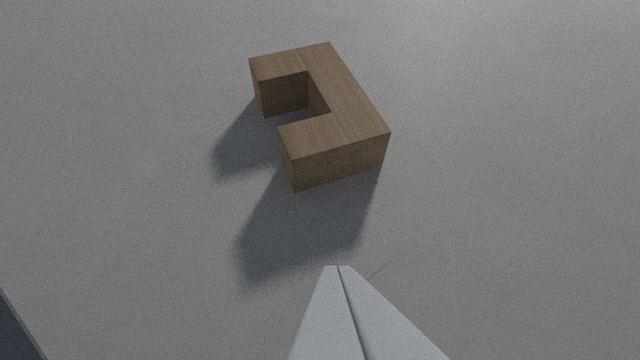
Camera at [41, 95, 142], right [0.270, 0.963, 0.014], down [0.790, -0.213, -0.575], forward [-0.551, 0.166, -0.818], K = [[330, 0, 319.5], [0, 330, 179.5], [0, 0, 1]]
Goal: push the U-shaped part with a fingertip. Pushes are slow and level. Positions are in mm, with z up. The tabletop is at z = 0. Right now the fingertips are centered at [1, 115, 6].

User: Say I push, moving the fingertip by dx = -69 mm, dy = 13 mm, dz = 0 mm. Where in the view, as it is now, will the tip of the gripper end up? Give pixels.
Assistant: [322, 152]

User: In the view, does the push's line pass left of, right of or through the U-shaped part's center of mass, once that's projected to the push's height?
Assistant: Through it

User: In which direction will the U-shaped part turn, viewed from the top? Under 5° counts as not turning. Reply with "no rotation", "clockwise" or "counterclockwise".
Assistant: no rotation
